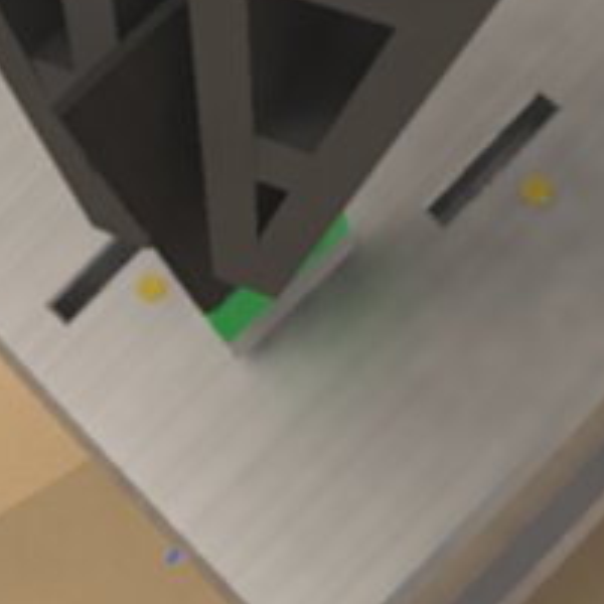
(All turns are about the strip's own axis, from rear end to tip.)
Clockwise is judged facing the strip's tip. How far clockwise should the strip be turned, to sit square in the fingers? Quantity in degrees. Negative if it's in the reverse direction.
21
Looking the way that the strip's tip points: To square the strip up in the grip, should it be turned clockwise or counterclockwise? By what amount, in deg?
Counterclockwise, 21°
